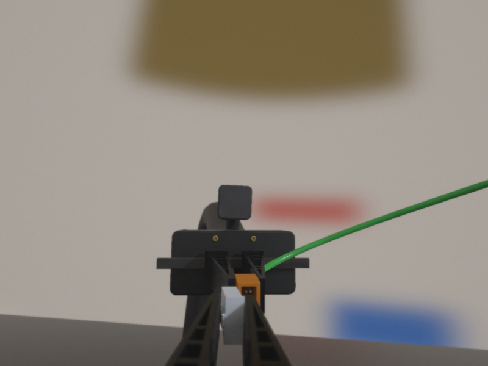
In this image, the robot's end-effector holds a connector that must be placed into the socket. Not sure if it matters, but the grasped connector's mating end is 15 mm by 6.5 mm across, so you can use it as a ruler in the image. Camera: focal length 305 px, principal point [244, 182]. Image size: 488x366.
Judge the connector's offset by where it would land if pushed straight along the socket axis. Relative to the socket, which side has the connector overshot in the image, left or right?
Left
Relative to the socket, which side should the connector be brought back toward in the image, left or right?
Right
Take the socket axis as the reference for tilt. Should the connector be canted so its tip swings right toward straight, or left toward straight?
Right
